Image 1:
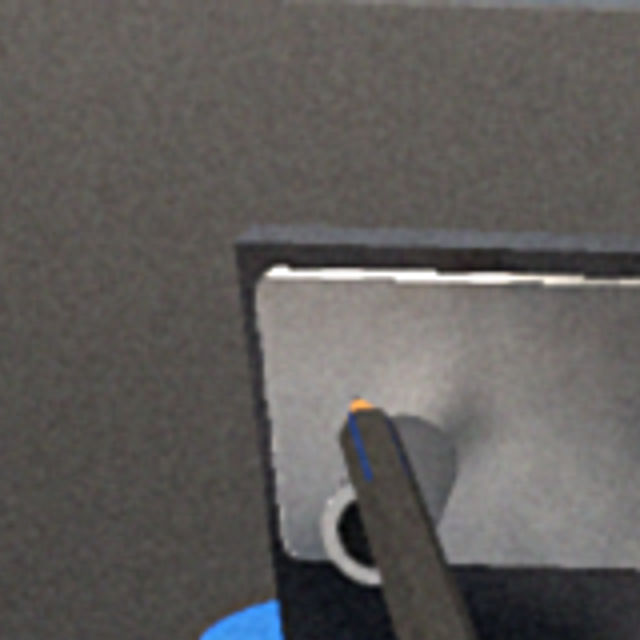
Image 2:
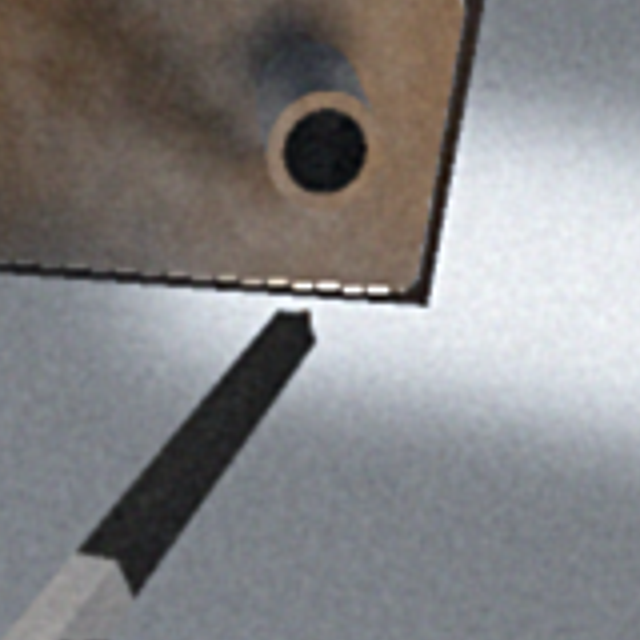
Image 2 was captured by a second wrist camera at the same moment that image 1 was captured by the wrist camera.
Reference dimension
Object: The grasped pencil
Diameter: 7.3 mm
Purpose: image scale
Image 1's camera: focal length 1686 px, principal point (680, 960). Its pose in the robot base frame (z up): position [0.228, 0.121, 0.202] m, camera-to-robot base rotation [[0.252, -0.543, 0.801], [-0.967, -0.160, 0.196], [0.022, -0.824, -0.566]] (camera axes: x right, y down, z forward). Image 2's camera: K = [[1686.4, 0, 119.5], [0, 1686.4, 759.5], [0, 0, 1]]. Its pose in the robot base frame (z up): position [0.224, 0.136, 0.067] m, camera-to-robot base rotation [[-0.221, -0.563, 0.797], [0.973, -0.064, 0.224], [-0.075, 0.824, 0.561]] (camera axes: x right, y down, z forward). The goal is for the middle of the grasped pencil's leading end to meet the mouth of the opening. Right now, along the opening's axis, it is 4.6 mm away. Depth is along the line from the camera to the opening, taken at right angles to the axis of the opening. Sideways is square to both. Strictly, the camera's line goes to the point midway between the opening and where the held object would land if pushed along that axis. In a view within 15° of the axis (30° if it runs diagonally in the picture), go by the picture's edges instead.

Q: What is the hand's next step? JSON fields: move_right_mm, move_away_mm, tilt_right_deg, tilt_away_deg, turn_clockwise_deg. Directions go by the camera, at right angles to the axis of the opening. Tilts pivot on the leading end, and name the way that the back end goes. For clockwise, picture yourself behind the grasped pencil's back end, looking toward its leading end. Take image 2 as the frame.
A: {"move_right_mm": 7.2, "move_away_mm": -17.5, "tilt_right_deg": 14, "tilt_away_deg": 9, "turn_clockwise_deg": 0}
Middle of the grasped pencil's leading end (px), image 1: (356, 400)
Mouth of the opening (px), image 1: (376, 533)
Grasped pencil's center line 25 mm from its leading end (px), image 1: (382, 475)
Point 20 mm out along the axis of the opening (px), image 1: (349, 590)
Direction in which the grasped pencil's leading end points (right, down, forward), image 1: [-0.26, -0.59, 0.76]
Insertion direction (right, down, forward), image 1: [0.02, -0.57, 0.82]
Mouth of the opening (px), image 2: (324, 152)
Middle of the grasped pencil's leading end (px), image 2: (308, 311)
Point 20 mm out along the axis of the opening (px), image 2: (339, 197)
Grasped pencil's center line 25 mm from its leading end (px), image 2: (266, 365)
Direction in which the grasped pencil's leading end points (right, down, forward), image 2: [0.29, -0.47, 0.83]
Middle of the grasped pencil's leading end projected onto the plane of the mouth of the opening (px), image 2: (305, 299)
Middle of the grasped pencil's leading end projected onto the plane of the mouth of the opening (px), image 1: (363, 389)
